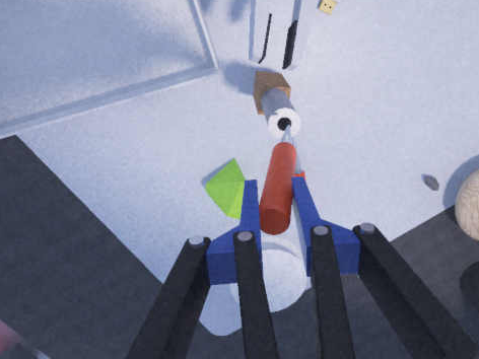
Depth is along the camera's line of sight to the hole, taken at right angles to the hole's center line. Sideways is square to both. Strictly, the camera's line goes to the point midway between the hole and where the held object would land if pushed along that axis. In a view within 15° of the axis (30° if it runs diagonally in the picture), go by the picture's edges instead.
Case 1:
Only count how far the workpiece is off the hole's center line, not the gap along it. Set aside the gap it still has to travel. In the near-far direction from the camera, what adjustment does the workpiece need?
Move it farther from the camera.

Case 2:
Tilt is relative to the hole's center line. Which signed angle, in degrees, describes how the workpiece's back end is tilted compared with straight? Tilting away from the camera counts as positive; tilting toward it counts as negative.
-5°

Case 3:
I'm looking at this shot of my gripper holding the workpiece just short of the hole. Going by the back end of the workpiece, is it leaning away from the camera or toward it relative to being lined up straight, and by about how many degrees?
Toward the camera, 5°

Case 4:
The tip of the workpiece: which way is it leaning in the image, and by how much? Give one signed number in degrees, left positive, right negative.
-10°

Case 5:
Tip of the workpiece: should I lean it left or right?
Left.
